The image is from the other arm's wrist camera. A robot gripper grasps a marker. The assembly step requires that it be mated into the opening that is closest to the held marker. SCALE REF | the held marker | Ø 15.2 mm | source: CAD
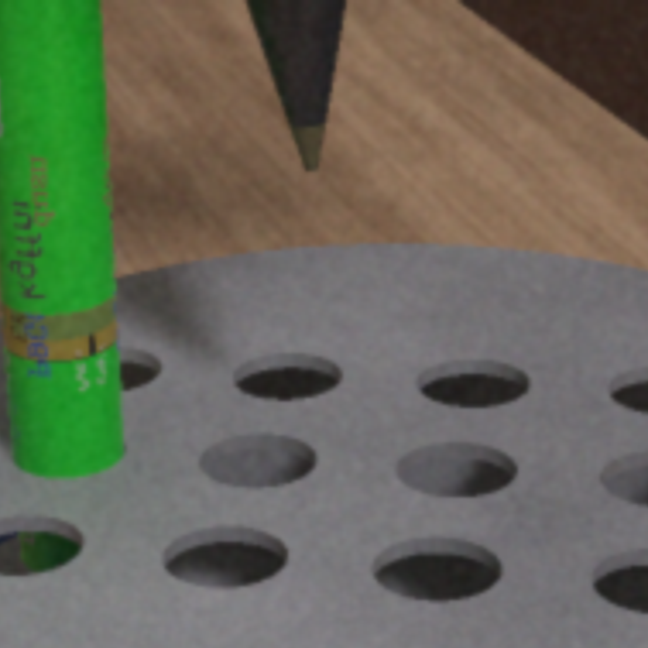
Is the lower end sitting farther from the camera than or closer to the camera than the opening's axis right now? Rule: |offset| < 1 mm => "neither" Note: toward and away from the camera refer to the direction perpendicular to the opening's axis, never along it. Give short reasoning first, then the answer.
Lower end at (311,170), opening at (258,460)
Gap along the axis ≈ 40.5 mm
Pushed straight in, it lands at (311,468)
Its miss has a component of 9.9 px closer to the camera
Scale that way ≈ 3.5 px/mm
Offset = 9.9 / 3.5 = 2.8 mm
=> Closer
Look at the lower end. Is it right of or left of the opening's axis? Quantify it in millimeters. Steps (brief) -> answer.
Lower end at (311,170), opening at (258,460)
Gap along the axis ≈ 40.5 mm
Pushed straight in, it lands at (311,468)
Its miss has a component of 53.1 px right
Scale that way ≈ 7.62 px/mm
Offset = 53.1 / 7.62 = 7.0 mm
=> Right, 7.0 mm
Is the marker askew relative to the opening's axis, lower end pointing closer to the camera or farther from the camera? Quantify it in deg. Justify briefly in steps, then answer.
Lower end at (311,170)
10 mm back along its center line: (304,86)
If it were straight, that would be at (311,88)
The difference has a component of 3.7 px farther from the camera
At about 2.76 px/mm, that's 3.7 / 2.76 = 1.3 mm
Its rear end leans asin(1.3 / 10) = 7° that way, so its lower end points closer to the camera
=> Closer, 7°
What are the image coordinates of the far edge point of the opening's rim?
(258,433)
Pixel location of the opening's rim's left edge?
(199,461)
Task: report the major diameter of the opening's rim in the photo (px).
118 px
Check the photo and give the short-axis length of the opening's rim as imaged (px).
54 px
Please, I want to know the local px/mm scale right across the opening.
7.6
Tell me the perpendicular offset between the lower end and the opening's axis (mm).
7.5 mm
